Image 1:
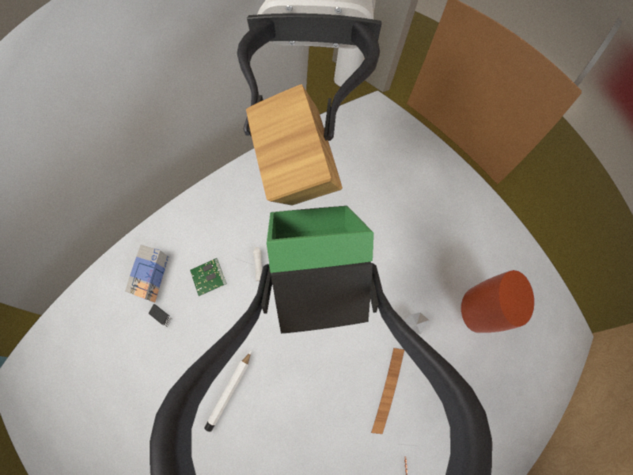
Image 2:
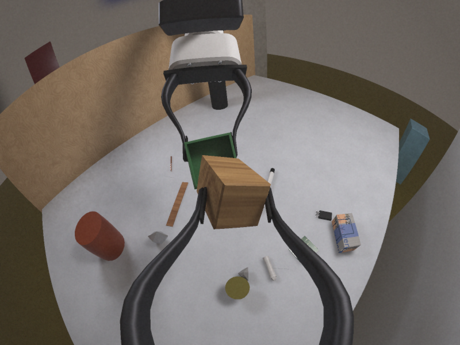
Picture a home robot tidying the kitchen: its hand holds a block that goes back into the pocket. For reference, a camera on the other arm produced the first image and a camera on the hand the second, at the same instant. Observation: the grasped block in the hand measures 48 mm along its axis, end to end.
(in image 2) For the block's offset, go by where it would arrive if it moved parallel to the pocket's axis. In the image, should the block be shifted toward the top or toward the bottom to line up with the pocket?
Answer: Toward the top
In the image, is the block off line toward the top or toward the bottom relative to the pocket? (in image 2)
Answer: Toward the bottom
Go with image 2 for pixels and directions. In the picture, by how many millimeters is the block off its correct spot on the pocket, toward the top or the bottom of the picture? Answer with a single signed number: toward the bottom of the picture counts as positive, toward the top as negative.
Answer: +11.1 mm
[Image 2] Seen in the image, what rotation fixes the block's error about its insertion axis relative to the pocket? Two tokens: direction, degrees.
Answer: anticlockwise 20
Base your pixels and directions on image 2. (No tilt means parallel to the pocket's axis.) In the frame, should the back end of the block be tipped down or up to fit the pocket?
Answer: up
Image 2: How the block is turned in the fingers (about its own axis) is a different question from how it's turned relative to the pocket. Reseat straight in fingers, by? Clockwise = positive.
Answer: -14°
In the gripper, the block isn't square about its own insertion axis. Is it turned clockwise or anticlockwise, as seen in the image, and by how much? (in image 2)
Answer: clockwise, 14°
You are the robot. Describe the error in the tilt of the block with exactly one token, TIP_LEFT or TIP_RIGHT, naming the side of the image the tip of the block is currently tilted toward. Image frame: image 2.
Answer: TIP_LEFT
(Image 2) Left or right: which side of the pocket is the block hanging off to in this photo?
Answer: right
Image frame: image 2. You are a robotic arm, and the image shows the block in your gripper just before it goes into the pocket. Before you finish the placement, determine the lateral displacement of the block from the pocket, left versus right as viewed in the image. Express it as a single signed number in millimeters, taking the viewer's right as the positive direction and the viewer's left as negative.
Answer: +3.4 mm
